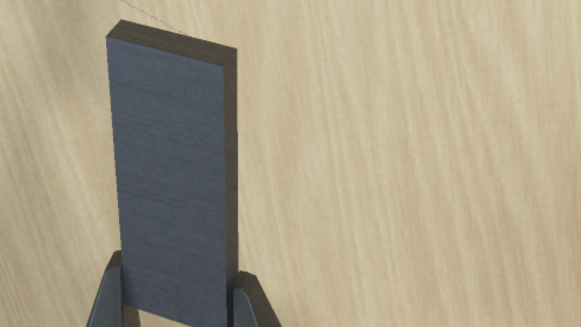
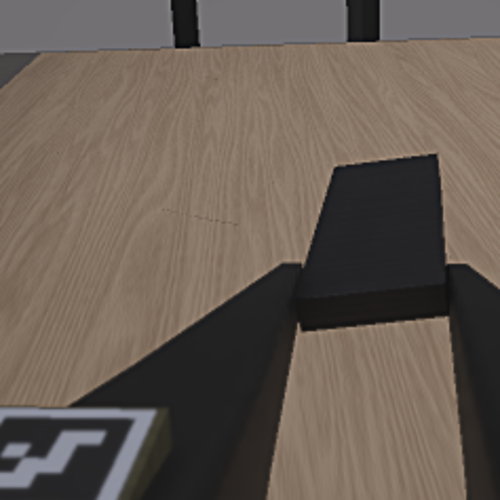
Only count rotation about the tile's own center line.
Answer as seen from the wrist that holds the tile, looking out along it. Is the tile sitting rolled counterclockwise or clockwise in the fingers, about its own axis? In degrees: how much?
8 deg counterclockwise
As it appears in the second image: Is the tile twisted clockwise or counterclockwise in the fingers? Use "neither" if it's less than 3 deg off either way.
Counterclockwise
